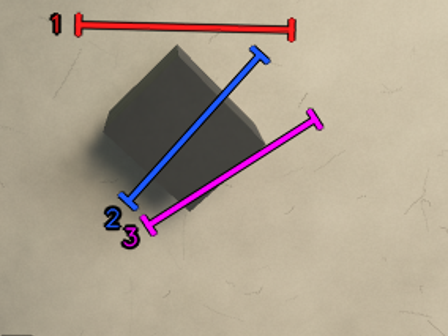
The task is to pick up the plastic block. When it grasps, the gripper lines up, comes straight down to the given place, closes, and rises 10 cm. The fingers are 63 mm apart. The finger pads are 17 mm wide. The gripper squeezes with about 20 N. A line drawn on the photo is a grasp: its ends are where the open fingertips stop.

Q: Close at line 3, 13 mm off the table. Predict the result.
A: It's held firmly, and lifts cleanly.
